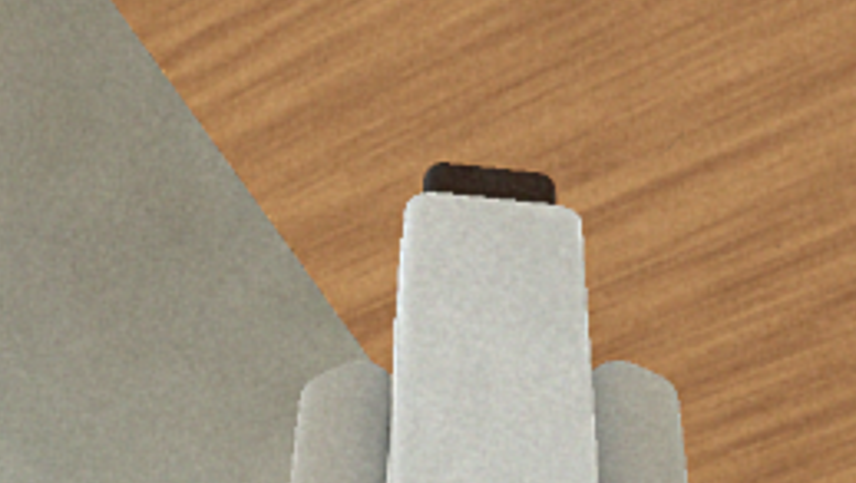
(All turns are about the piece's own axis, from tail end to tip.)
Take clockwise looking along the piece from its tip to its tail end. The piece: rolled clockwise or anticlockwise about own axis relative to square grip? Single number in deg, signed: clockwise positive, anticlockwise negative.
-7

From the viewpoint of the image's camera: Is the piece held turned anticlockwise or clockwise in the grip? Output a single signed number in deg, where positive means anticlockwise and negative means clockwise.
-7

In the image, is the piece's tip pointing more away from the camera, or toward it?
away
